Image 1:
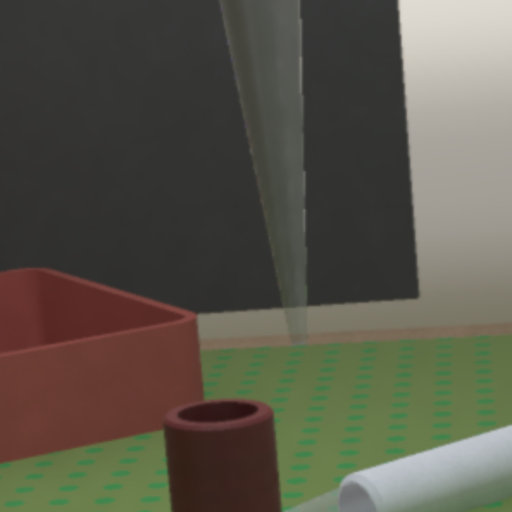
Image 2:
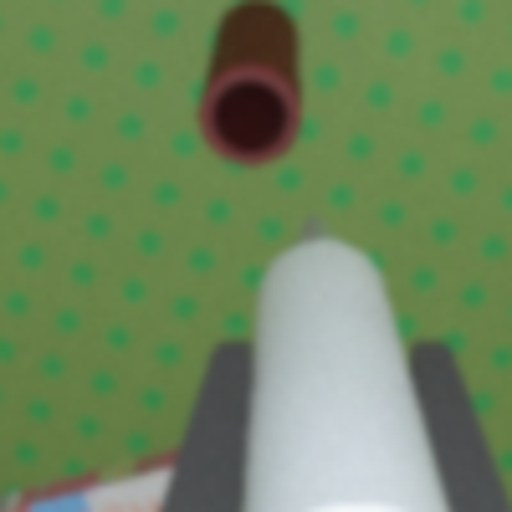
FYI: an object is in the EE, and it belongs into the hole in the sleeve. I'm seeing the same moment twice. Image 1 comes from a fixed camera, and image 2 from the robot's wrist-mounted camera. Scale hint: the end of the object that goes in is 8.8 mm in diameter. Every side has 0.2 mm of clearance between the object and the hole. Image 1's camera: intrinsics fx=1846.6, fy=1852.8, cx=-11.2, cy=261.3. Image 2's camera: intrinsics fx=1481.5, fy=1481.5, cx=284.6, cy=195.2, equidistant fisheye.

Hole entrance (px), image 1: (217, 411)
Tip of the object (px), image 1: (299, 343)
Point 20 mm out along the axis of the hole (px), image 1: (202, 237)
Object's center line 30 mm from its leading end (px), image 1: (267, 63)
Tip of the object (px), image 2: (313, 221)
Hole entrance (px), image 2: (250, 116)
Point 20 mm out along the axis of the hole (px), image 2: (245, 164)
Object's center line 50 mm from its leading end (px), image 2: (325, 333)
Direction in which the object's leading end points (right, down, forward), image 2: [0.00, -0.17, 0.99]
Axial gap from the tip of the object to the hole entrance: 9.0 mm
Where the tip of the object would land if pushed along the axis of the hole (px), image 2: (312, 198)
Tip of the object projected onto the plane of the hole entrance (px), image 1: (306, 425)
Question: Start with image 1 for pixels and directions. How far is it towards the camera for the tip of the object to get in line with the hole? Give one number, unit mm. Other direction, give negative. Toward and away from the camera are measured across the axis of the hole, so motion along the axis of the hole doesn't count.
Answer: -8.4
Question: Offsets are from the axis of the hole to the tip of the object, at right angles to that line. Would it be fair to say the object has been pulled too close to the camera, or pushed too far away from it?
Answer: pulled
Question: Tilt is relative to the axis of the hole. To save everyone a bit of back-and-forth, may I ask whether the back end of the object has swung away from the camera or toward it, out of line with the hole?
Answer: Away
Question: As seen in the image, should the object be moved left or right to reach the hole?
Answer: Left
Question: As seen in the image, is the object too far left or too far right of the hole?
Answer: Too far right
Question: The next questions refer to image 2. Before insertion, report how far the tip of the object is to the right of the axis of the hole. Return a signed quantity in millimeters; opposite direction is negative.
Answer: 7.6
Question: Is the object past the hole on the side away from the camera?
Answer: Yes
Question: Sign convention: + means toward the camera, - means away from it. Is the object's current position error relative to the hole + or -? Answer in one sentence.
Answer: The error is -.
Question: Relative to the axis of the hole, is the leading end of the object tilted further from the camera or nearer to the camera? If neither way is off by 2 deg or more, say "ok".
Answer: Further
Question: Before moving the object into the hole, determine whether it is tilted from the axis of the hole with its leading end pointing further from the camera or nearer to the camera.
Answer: Further
